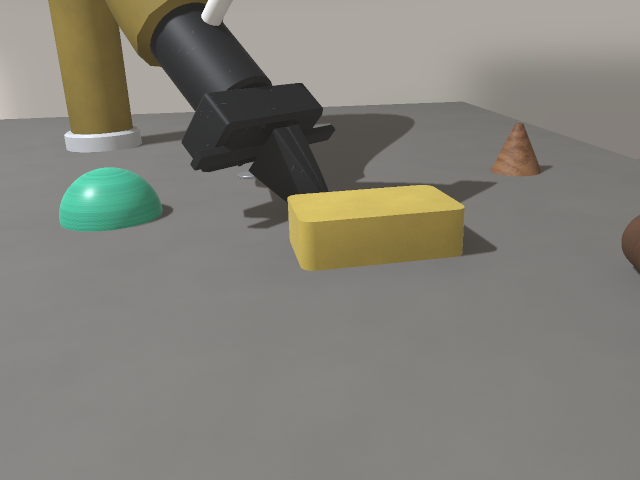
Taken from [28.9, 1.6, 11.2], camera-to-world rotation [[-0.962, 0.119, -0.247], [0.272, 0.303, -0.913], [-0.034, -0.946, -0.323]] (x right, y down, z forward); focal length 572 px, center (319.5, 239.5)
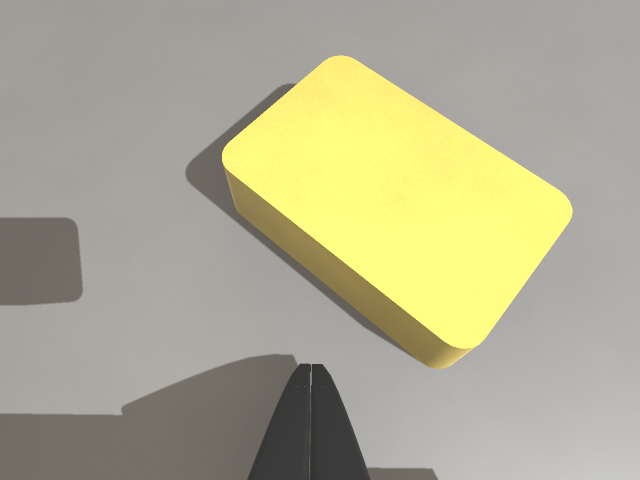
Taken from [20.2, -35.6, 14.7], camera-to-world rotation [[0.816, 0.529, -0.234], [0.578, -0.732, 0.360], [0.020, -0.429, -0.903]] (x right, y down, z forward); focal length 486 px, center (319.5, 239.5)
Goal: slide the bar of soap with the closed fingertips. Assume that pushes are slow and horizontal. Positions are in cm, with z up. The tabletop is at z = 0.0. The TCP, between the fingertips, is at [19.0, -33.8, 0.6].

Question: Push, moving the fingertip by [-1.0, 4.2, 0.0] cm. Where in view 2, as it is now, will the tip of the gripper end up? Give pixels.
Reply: [364, 256]

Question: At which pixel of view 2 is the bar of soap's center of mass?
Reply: [386, 203]

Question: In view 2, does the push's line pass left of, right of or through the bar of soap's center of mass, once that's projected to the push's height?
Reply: Through it

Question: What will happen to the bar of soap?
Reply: It slides along with almost no turn.

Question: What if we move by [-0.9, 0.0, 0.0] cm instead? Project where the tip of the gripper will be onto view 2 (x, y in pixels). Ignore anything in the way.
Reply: [284, 367]
